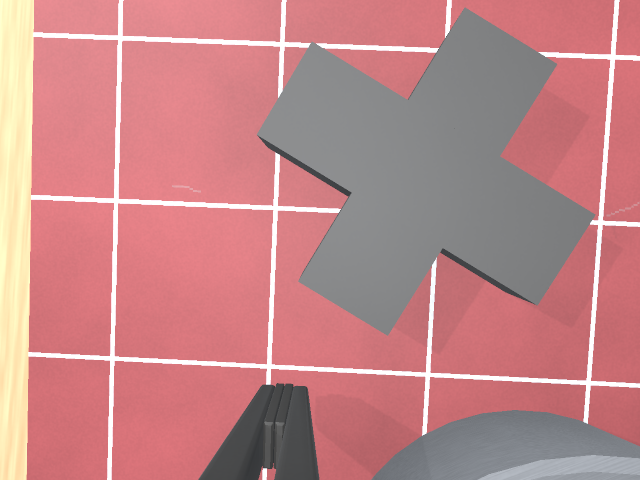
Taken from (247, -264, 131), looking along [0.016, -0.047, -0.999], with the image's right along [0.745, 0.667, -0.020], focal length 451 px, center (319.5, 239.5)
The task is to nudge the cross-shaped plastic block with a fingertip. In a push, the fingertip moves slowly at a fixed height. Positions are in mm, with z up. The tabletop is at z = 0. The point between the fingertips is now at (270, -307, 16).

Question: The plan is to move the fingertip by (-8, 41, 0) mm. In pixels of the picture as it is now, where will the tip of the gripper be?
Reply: (366, 265)

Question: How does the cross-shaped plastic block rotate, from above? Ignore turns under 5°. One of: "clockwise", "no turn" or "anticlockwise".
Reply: no turn
